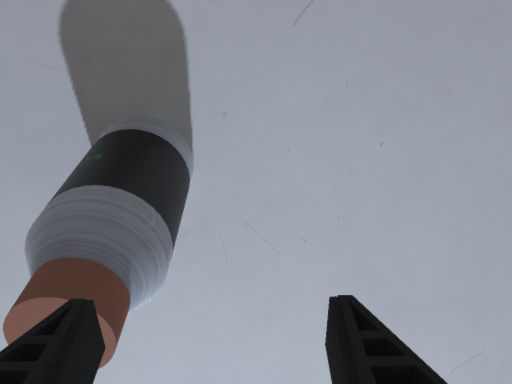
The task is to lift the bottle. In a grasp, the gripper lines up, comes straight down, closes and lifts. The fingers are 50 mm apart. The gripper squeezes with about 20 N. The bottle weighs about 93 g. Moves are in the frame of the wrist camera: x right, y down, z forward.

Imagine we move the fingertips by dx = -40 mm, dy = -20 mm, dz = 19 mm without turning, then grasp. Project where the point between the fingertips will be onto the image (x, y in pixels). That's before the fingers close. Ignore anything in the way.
(67, 225)

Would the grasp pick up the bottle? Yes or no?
No

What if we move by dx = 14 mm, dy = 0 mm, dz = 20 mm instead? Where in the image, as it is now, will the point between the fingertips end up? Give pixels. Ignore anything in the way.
(274, 299)

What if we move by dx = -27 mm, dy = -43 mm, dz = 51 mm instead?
(145, 150)
